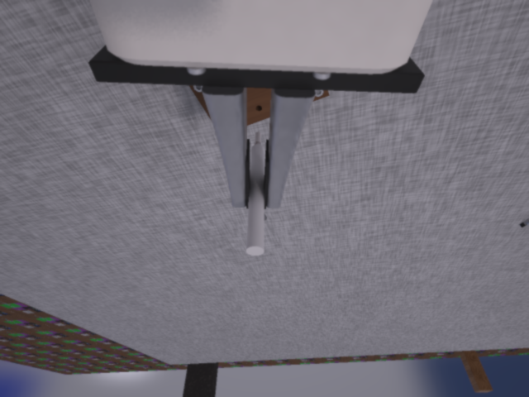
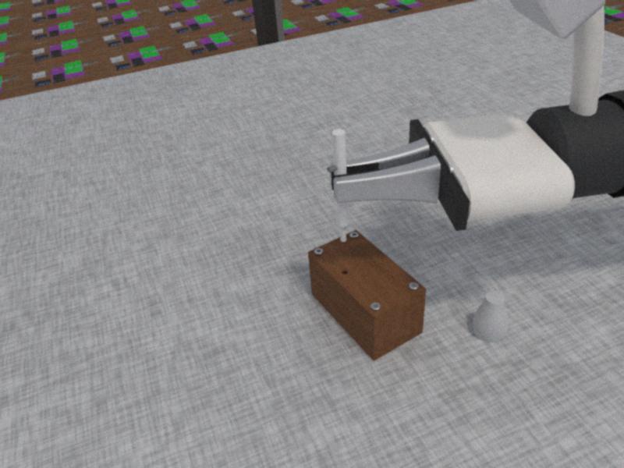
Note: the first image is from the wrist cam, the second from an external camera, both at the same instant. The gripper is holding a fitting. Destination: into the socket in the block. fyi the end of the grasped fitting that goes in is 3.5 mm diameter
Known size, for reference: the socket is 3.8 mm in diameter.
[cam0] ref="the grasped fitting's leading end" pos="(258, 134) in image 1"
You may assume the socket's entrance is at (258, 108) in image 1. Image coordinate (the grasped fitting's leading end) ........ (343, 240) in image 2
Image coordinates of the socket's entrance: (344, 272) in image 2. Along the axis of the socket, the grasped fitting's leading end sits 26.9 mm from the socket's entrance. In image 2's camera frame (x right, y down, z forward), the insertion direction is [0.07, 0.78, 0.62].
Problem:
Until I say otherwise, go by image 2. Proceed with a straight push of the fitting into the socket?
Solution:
Yes. It's lined up and straight, so slide it straight in.
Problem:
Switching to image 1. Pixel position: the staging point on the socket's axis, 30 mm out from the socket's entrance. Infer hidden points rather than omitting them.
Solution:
(258, 137)
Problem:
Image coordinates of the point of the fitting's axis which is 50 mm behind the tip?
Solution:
(256, 202)
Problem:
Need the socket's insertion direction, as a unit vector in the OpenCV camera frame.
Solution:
[0.00, -0.76, 0.65]
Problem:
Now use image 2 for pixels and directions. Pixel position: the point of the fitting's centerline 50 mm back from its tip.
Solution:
(340, 171)
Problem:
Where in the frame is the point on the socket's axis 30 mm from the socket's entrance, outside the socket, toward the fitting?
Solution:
(343, 236)
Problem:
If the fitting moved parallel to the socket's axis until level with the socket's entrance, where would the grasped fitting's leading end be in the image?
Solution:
(344, 272)
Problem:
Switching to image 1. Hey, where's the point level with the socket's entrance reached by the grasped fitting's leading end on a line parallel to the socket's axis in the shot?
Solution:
(258, 108)
